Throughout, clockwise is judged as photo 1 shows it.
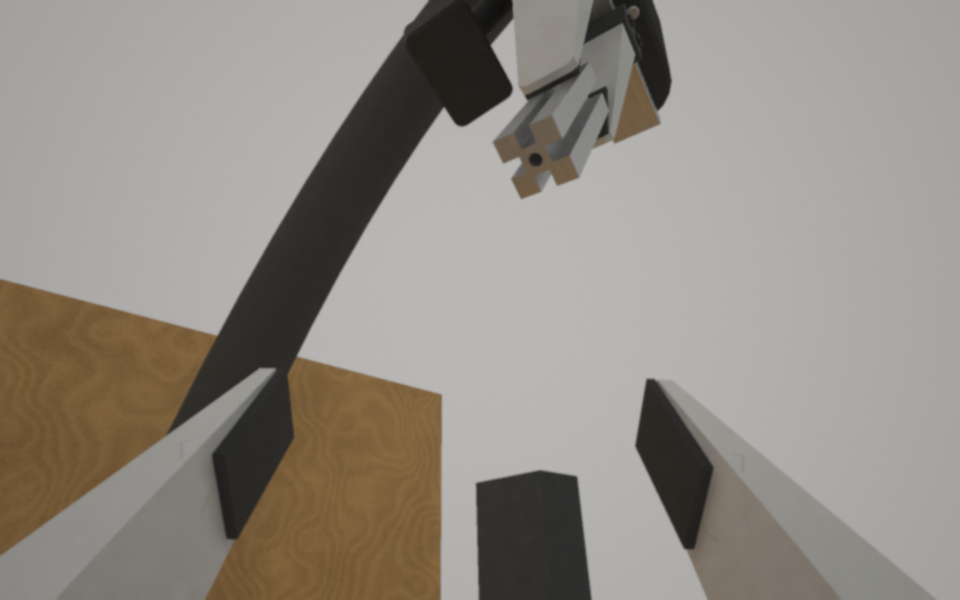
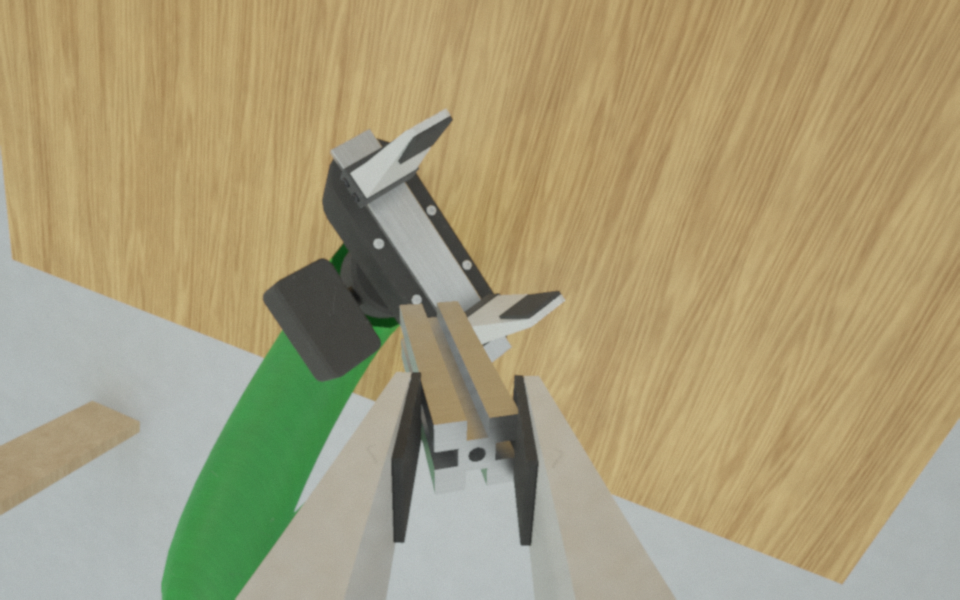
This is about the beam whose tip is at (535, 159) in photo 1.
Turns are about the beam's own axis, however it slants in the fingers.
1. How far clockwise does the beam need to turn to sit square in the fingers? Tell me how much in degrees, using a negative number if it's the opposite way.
-1
